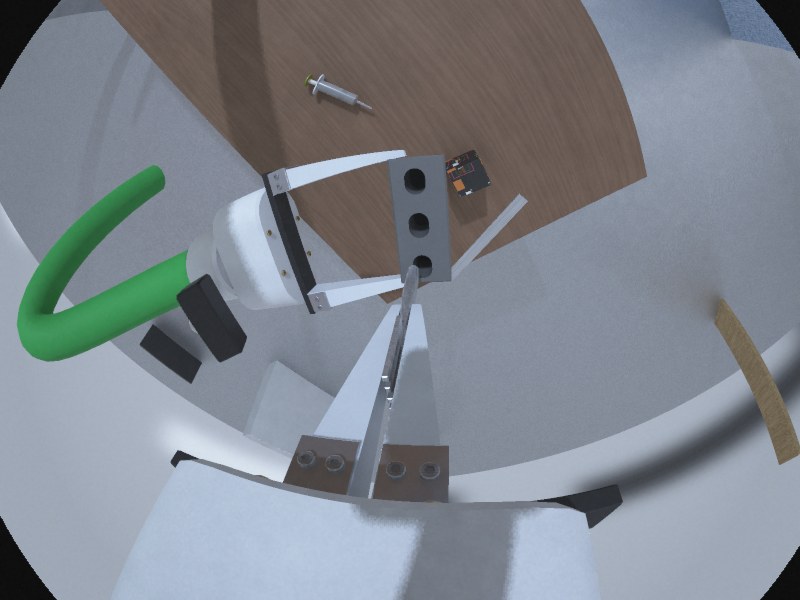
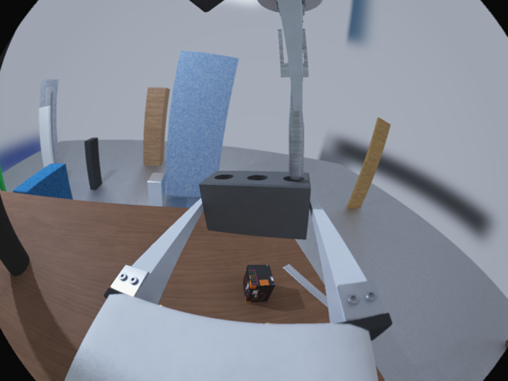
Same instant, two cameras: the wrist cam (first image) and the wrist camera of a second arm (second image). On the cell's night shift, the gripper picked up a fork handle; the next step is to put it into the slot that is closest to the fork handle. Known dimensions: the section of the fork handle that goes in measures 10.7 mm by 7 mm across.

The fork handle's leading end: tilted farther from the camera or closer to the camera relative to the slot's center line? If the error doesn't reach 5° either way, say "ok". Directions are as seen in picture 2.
ok

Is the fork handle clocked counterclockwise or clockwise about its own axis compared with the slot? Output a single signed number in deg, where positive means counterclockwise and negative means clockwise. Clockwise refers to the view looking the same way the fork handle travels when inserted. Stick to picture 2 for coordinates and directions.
+1

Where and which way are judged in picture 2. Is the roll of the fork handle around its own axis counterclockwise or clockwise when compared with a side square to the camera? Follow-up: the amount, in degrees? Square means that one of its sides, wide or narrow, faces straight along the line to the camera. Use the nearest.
Unclear from this view: somewhere between 9° clockwise and 23° counterclockwise. A closer look or another angle would help.

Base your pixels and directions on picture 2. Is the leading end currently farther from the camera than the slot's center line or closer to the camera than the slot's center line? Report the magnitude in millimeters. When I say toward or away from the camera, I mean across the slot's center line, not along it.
closer, 5.6 mm
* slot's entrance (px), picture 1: (422,266)
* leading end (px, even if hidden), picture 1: (414,270)
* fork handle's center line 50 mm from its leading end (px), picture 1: (406,307)
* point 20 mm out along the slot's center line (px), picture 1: (420,279)
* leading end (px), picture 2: (295,179)
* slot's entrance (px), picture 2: (293,178)
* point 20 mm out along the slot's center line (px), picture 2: (294,152)
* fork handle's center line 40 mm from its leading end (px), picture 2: (296,123)
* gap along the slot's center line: 1.7 mm
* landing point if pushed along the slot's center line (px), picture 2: (295,181)
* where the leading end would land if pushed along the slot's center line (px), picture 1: (414,269)
